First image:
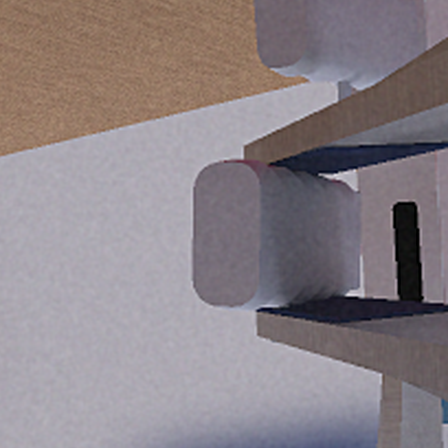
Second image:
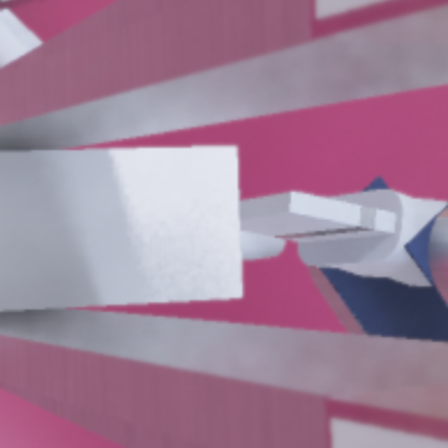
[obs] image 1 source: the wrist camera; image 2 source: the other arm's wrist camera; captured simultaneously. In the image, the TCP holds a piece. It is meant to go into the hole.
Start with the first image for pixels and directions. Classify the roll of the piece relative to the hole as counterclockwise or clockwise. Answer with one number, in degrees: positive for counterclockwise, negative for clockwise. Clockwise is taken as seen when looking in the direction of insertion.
-4
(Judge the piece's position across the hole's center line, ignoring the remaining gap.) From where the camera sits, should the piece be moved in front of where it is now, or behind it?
in front
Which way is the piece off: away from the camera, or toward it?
away
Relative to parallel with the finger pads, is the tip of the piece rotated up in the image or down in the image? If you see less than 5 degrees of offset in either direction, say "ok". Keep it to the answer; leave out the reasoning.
ok
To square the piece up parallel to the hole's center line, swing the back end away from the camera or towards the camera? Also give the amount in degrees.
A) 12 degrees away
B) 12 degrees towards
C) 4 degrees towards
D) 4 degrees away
A
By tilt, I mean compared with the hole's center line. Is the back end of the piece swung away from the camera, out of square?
No
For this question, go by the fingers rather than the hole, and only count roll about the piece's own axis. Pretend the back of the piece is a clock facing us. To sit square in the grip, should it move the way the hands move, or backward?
It should move backward, 4°.
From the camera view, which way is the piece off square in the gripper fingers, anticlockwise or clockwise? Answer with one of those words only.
clockwise
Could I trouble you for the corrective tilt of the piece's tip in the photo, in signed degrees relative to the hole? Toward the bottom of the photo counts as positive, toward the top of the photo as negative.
-2°
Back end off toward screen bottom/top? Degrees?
Toward screen top, 2°
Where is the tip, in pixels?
[353, 240]
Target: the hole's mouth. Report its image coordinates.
[407, 253]
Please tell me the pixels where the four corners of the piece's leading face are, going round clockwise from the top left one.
[347, 194], [361, 194], [360, 286], [345, 286]
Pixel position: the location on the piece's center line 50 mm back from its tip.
[247, 235]
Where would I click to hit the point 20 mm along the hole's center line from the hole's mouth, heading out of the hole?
[359, 258]
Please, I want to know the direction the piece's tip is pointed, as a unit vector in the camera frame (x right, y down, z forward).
[0.36, -0.01, 0.93]
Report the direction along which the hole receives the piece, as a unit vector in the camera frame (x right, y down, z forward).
[0.55, -0.06, 0.84]
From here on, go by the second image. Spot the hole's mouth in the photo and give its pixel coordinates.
[161, 236]
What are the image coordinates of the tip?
[249, 208]
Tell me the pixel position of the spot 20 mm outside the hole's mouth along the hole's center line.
[295, 231]
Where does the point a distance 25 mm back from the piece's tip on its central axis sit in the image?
[398, 239]
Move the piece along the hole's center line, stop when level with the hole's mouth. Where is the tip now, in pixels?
[147, 212]
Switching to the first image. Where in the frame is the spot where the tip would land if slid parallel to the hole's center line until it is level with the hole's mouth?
[391, 237]
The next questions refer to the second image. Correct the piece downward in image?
Yes
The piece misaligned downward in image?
No
